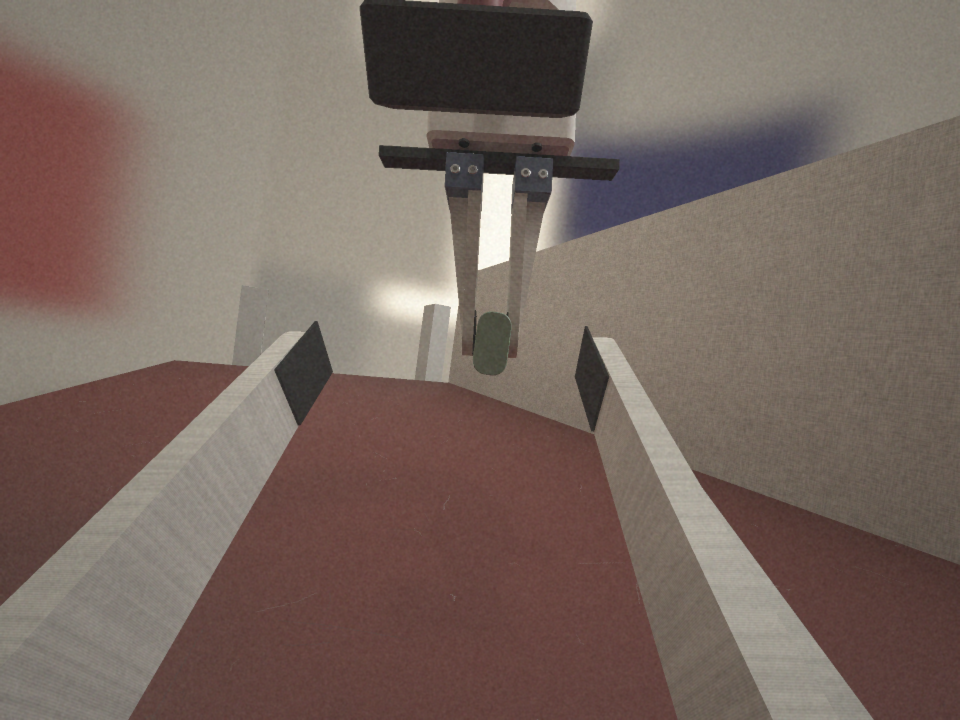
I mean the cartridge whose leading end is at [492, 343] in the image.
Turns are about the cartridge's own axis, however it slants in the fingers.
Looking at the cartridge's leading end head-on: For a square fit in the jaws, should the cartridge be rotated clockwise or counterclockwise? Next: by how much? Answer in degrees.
Counterclockwise, 4 deg
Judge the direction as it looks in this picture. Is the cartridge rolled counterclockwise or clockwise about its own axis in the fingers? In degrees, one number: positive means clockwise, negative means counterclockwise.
4
